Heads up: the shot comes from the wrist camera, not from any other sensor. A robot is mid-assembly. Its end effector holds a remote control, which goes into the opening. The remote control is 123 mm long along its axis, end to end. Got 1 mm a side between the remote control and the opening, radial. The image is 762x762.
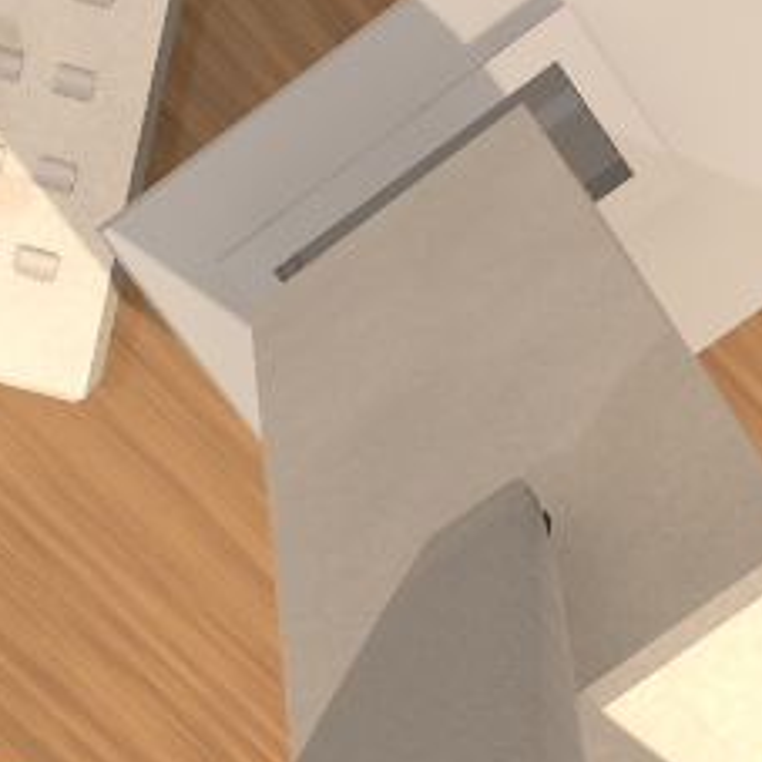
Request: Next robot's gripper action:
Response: Tilt the remote control's back end 7 deg left and 9 deg toward the top of the picture, pivoting on its tip. Shift the remote control 3.7 mm right and 2.6 mm toward the top of the picture. Then slide it straight in.
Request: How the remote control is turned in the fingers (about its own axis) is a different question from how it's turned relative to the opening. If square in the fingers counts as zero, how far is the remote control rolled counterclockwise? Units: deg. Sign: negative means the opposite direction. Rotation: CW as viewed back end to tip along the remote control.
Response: 1
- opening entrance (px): (453, 222)
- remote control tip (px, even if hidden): (419, 250)
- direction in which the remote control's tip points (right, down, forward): [-0.16, -0.45, 0.88]
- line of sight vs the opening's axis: 6 deg
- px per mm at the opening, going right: 8.8
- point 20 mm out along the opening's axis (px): (451, 241)
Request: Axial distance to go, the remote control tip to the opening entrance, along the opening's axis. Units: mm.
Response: Hard to tell when looking along the axis: roughly 0 to 26 mm. A side view would help.
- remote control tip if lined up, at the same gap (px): (452, 227)
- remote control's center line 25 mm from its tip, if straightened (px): (413, 278)
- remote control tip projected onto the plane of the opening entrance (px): (420, 246)
